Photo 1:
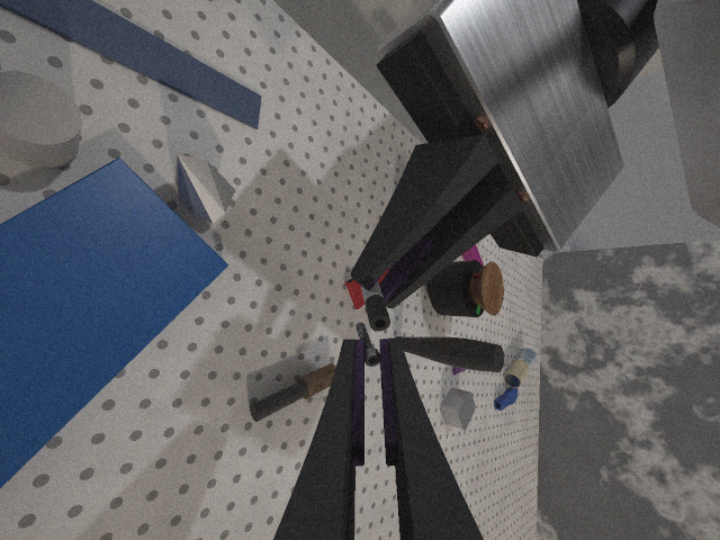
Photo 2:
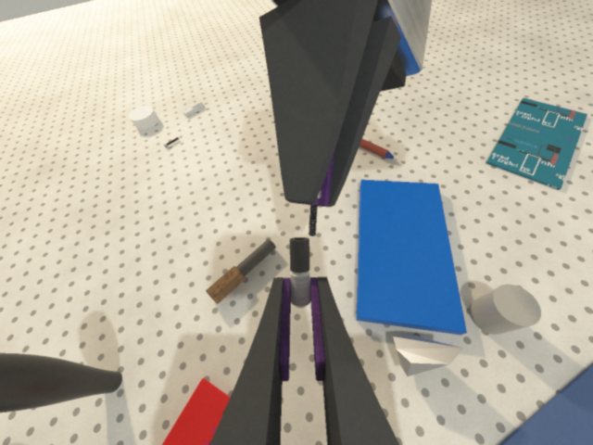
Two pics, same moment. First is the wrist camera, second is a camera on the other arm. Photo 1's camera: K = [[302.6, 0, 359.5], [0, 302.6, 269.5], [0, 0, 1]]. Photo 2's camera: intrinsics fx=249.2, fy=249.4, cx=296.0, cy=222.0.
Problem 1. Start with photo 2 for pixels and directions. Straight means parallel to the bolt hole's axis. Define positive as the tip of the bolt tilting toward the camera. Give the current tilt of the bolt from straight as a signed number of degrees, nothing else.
-9
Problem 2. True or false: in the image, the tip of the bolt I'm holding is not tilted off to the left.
False
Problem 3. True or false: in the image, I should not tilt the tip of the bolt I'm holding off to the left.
True
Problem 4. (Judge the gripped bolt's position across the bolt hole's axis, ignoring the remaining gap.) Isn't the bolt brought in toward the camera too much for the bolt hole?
No
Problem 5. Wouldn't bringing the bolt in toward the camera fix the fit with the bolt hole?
Yes
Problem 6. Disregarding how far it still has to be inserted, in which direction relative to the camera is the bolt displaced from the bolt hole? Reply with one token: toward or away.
away
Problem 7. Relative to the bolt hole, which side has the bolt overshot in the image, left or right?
Right
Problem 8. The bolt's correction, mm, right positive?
-4.4 mm
